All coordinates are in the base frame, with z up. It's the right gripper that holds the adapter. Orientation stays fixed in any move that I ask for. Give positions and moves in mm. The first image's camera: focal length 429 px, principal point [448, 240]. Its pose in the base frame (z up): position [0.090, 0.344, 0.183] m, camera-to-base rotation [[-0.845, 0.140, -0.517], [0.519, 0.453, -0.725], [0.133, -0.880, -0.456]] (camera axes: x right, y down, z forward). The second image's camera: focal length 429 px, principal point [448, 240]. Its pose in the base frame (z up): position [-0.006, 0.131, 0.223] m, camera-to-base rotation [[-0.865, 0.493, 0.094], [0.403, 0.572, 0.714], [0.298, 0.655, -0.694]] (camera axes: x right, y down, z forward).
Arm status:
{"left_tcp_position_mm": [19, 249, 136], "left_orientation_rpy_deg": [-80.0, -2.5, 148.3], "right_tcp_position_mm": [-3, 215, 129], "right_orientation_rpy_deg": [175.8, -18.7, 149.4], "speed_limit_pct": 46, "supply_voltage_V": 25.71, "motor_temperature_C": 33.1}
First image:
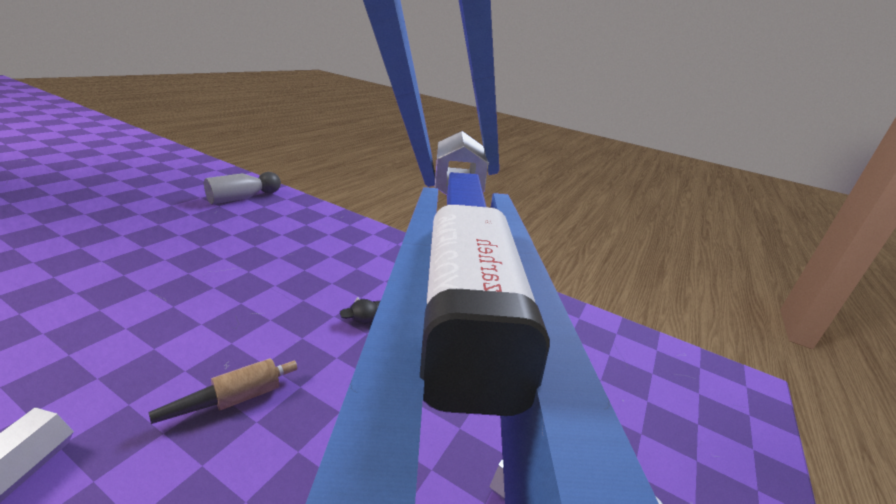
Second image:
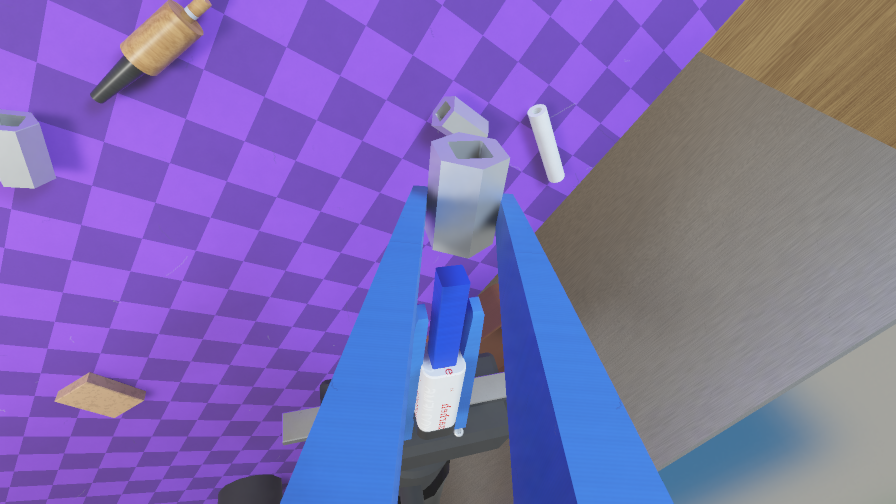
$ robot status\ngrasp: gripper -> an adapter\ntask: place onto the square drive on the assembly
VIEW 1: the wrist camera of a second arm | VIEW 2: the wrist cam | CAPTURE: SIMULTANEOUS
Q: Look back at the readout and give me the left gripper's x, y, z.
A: [19, 249, 136]
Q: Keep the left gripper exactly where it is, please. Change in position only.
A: [0, 0, 0]
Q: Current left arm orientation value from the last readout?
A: [-80.0, -2.5, 148.3]
